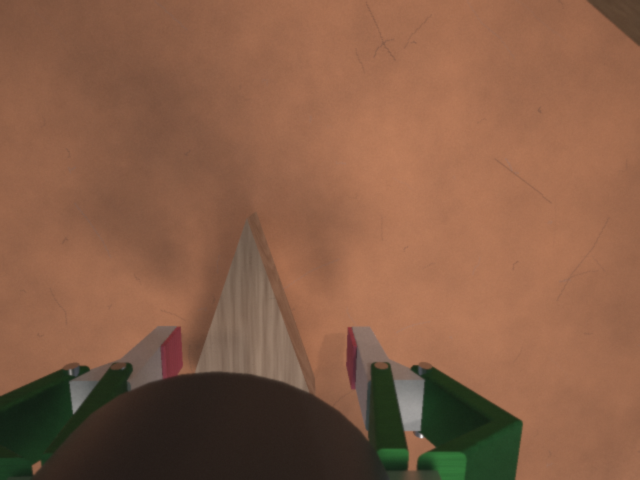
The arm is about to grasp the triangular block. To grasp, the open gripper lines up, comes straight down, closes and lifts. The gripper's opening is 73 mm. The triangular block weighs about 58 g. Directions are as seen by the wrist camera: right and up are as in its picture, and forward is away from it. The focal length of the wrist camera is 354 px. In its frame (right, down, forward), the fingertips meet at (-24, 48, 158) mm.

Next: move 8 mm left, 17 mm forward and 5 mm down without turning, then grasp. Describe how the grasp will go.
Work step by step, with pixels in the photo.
Open fingertips: (180, 346) and (328, 346)
Their height above the table: 23 mm
Way in: clear.
The fingers overlap it by 8 mm from their tips.
Width at the pads: 50 mm
Once gripped, the pads press on it about 20° from head-on.
Weight: about 58 g
Center of mass: (253, 337), 1 mm horizontally from the middle of where it's gripped
The pads can hold that.
Answer: It's held firmly, and lifts cleanly.

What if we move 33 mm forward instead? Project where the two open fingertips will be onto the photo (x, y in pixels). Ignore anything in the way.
(206, 327) and (342, 328)

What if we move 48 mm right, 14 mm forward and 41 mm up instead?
(292, 253) and (441, 255)

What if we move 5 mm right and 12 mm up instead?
(193, 319) and (357, 319)
